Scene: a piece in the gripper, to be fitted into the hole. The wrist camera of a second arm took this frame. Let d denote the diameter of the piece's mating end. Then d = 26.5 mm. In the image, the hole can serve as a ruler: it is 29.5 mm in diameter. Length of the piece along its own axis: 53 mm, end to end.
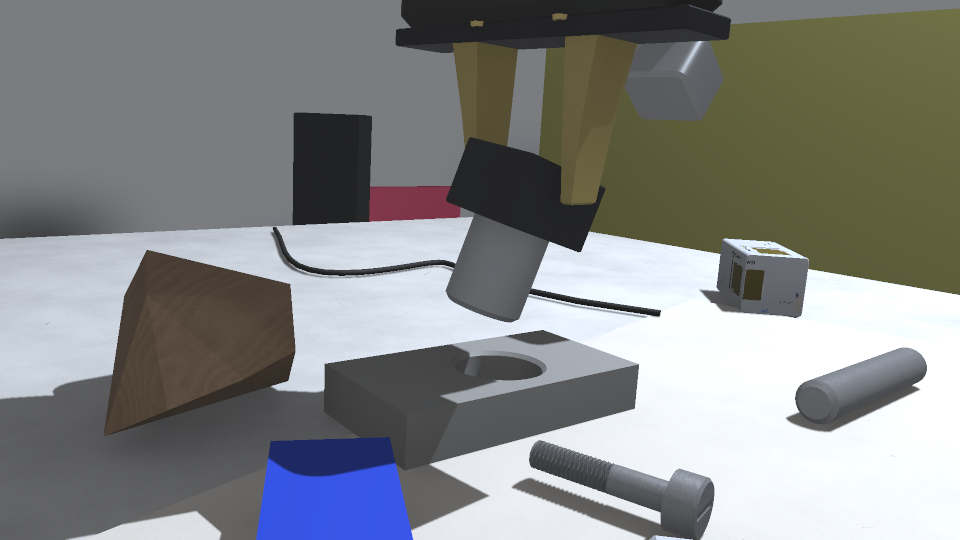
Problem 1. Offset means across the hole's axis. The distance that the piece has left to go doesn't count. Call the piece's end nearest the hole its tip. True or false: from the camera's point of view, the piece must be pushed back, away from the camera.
False

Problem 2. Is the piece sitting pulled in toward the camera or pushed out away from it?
Pushed out away from the camera, 2.7 mm.

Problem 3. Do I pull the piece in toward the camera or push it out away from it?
Pull it in toward the camera, 2.7 mm.

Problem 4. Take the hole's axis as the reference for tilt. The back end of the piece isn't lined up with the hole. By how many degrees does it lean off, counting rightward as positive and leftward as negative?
+17°

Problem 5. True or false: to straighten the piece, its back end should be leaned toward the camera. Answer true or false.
true

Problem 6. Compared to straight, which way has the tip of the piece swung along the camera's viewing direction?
Toward the camera

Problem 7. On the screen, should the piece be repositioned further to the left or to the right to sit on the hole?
It should be repositioned further to the right.

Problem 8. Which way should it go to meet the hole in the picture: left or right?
Right

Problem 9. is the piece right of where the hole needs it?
no
